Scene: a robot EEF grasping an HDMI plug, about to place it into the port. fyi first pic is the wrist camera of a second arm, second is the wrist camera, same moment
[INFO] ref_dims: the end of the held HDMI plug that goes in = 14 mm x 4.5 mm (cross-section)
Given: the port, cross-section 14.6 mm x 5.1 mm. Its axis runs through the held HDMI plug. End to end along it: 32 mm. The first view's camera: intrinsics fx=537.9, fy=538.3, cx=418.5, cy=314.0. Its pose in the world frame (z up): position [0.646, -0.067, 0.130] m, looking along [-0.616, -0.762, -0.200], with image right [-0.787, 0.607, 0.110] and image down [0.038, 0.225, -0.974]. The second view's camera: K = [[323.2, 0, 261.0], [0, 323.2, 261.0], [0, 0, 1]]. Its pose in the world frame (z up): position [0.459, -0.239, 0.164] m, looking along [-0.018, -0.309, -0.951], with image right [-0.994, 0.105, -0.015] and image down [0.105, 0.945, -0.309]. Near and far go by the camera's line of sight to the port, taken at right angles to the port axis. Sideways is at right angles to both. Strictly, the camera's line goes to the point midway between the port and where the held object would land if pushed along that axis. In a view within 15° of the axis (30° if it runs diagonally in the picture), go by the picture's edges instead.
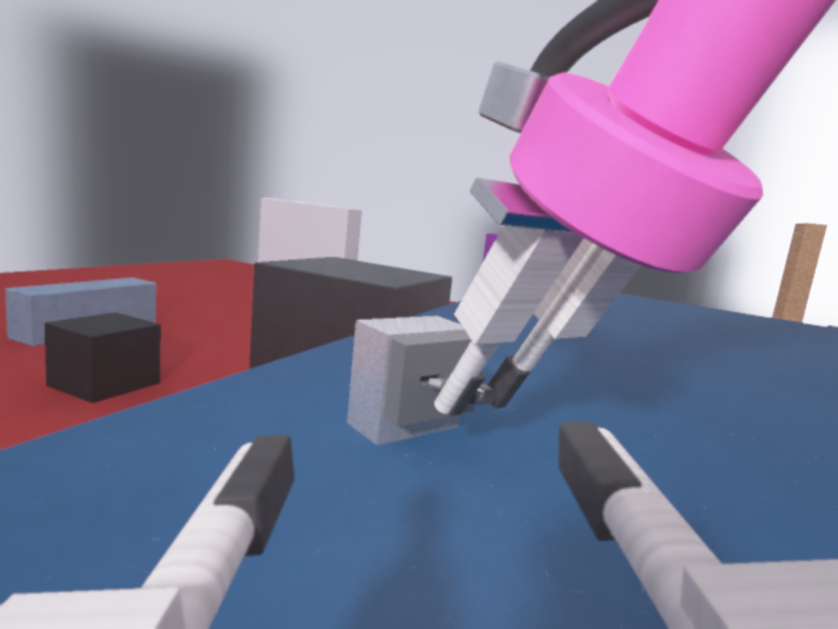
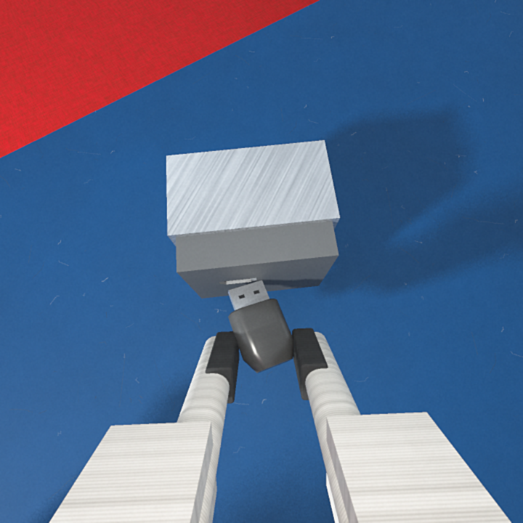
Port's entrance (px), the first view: (430, 379)
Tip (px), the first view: (436, 382)
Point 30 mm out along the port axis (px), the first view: (469, 399)
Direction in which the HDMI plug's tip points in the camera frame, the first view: [-0.80, -0.14, 0.59]
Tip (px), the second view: (244, 286)
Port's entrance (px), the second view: (238, 281)
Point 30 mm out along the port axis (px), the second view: (245, 360)
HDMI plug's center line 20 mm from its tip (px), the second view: (262, 334)
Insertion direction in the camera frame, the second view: [-0.11, -0.95, 0.31]
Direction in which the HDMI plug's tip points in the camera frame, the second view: [-0.36, -0.86, 0.36]
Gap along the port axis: 2.0 mm
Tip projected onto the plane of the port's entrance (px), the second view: (244, 281)
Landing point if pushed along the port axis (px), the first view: (433, 381)
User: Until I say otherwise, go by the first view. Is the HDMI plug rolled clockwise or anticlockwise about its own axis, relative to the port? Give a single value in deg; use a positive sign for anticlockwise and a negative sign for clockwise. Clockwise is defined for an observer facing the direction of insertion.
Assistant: -13
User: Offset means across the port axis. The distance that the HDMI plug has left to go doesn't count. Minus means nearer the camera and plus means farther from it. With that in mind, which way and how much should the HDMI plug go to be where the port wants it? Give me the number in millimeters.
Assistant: -2.7 mm
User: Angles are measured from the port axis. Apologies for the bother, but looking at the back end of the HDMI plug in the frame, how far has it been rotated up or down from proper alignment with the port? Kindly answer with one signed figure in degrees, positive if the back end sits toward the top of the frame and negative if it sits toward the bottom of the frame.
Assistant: +10°
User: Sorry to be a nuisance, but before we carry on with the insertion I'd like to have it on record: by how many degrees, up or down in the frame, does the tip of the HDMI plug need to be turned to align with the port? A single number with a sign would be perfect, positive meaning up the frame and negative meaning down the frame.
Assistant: +10°
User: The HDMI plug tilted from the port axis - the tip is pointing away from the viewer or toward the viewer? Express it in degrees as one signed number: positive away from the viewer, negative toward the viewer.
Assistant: -12
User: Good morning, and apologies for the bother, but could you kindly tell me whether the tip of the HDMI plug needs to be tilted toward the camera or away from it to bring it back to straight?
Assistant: Away
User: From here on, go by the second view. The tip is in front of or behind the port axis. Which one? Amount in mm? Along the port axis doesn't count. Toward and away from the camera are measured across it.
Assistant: 1.3 mm behind
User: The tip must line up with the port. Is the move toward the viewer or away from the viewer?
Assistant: Toward
